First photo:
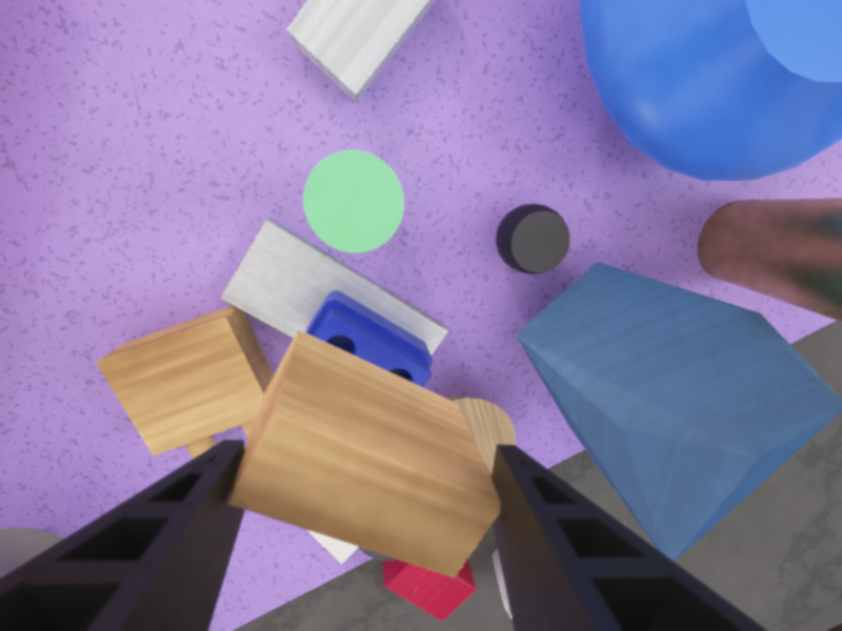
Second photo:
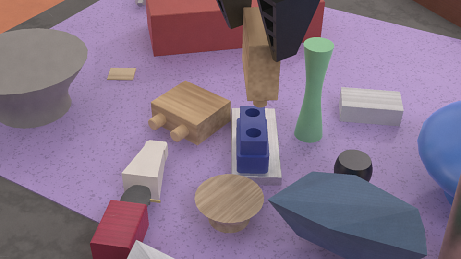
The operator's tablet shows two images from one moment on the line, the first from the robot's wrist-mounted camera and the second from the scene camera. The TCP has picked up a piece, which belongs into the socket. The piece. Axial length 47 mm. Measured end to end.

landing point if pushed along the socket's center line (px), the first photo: (362, 352)
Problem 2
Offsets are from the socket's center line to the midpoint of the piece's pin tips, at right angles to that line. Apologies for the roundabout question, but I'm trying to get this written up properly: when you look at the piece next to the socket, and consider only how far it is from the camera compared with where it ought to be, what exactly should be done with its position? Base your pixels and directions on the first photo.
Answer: Move it farther from the camera
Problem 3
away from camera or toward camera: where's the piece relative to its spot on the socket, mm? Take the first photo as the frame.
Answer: toward camera, 4.6 mm
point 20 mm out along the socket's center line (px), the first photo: (371, 396)
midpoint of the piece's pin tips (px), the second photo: (258, 93)
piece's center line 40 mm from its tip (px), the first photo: (371, 477)
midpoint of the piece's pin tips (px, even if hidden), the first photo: (362, 378)
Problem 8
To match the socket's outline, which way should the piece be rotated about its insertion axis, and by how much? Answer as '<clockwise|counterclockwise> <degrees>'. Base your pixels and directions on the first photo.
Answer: clockwise 3.3
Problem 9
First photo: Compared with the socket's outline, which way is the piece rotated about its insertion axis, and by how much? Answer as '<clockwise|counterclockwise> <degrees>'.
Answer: counterclockwise 3.3
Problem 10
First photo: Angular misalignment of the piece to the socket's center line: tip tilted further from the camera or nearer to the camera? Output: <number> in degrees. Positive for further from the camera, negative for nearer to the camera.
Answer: -1.6
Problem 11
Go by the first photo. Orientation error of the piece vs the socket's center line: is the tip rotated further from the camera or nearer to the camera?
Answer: nearer
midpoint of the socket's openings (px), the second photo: (253, 122)
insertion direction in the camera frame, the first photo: [-0.13, -0.28, 0.95]
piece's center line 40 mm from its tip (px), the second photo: (261, 36)
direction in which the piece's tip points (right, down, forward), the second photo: [-0.01, 0.76, 0.64]
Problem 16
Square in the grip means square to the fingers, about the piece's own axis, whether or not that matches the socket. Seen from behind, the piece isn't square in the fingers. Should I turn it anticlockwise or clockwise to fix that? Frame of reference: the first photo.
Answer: anticlockwise
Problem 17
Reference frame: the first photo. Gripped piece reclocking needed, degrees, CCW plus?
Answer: +26.7°
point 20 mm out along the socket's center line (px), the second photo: (254, 95)
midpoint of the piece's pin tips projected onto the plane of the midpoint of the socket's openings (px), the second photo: (257, 118)
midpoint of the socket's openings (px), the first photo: (369, 366)
